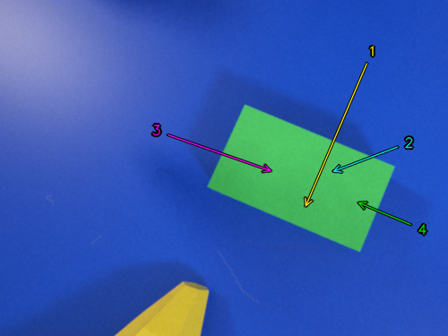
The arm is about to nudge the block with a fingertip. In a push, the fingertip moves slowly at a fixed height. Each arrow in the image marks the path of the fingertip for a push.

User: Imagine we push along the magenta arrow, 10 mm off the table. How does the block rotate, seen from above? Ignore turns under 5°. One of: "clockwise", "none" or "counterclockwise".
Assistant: none
